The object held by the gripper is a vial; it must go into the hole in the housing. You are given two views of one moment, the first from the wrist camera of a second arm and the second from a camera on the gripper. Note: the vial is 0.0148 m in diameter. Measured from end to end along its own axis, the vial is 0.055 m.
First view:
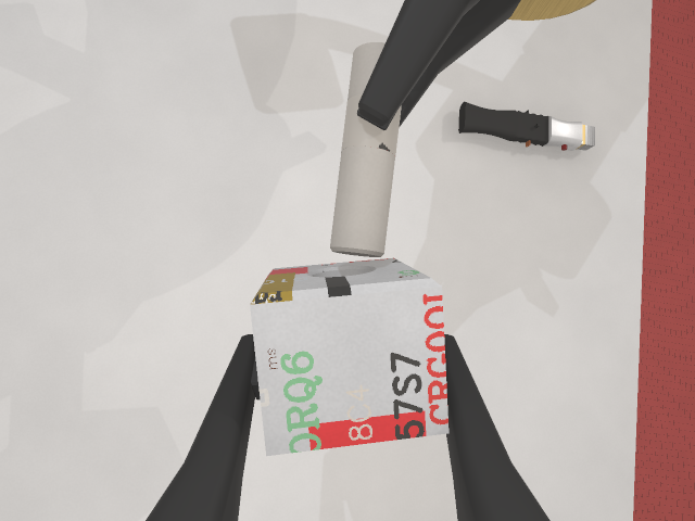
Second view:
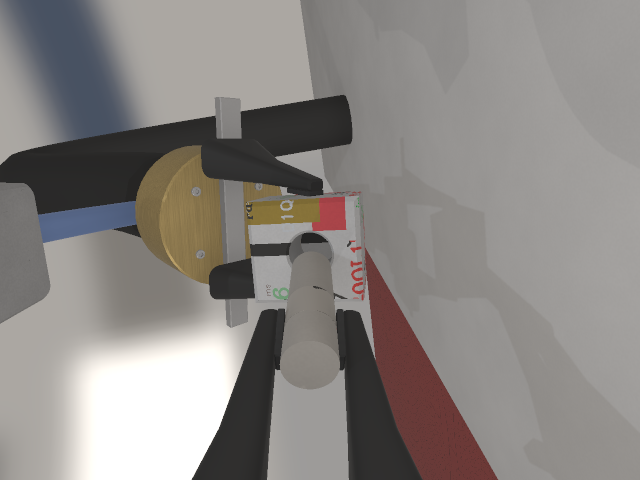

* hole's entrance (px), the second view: (309, 254)
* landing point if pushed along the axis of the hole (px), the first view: (357, 268)
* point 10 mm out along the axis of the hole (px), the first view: (338, 233)
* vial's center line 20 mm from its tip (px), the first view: (365, 181)
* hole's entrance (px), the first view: (341, 270)
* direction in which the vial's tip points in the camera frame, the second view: [-0.01, -0.38, 0.93]
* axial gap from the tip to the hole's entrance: 4 mm

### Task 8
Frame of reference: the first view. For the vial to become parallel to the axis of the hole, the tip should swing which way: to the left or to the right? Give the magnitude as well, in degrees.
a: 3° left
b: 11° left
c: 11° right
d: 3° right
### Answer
c

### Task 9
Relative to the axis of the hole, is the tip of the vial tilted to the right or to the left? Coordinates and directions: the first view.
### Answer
left
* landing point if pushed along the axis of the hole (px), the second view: (313, 265)

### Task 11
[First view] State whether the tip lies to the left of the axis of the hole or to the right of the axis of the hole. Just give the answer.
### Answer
right

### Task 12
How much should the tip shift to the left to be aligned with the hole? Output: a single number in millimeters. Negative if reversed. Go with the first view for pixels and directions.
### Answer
4

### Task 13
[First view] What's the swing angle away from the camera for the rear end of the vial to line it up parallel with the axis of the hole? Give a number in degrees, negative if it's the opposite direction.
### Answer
-10

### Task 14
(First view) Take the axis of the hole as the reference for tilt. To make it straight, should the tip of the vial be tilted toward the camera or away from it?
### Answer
The tip should be tilted 10° away from the camera.

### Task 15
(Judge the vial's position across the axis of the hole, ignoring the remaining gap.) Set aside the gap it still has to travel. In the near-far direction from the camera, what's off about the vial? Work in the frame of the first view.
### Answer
It's too far from the camera.
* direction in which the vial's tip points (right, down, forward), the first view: [-0.12, 0.99, -0.03]
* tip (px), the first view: (356, 254)
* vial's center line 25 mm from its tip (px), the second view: (310, 302)
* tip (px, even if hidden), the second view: (311, 268)
